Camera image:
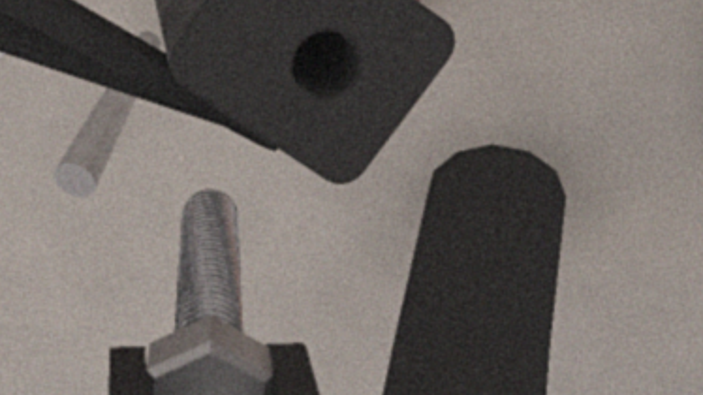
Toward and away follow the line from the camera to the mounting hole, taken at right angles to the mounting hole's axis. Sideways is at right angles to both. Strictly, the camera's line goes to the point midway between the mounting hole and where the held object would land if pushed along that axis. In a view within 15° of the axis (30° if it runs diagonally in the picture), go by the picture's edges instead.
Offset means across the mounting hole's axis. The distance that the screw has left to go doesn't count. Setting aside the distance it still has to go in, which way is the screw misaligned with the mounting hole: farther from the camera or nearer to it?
Farther
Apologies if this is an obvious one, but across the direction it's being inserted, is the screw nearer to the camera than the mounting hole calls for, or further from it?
further
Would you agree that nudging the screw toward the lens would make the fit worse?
No
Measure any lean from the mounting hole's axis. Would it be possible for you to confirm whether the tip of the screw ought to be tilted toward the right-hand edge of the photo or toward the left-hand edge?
It ought to be tilted toward the left-hand edge.
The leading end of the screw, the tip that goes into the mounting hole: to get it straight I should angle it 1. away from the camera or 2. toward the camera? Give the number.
1
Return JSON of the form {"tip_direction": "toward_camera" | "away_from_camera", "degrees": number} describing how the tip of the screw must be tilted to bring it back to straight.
{"tip_direction": "away_from_camera", "degrees": 2.9}
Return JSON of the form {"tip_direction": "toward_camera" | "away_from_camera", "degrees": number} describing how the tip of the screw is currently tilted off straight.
{"tip_direction": "toward_camera", "degrees": 2.9}
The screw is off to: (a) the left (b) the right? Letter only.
a
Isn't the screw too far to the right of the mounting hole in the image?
No
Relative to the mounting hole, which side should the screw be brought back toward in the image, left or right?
Right
